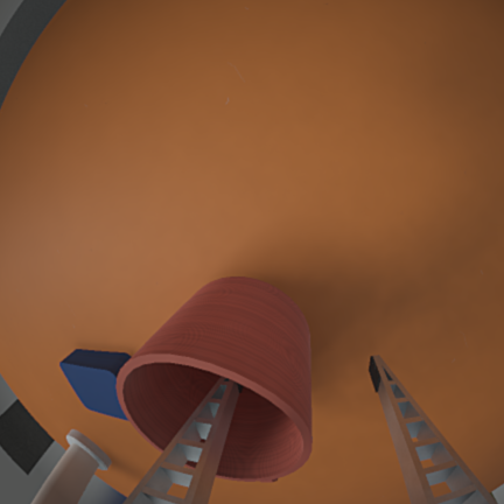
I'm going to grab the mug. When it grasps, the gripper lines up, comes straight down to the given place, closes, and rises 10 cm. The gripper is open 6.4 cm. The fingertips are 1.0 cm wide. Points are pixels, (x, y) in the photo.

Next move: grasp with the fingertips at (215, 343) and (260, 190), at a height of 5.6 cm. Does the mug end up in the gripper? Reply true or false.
true
